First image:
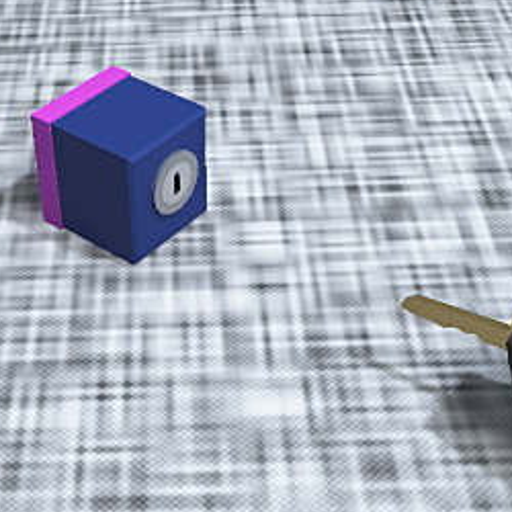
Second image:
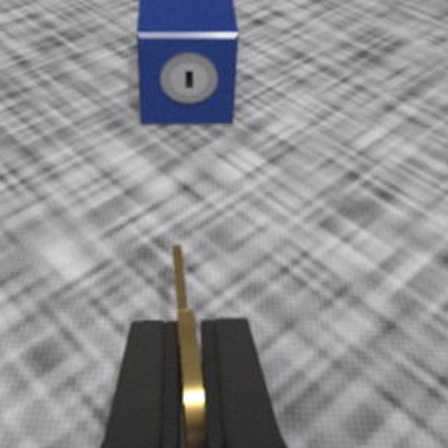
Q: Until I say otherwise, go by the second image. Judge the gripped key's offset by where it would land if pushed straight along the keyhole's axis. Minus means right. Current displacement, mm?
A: 4.3 mm

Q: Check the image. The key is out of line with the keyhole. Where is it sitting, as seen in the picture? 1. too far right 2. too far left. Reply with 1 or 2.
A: 2

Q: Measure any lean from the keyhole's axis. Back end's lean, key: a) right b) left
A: a

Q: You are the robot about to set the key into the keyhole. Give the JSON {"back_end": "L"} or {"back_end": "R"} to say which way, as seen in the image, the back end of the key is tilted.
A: {"back_end": "R"}

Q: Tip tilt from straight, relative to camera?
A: 5° away from the camera.

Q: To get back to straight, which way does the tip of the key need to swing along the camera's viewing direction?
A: Toward the camera
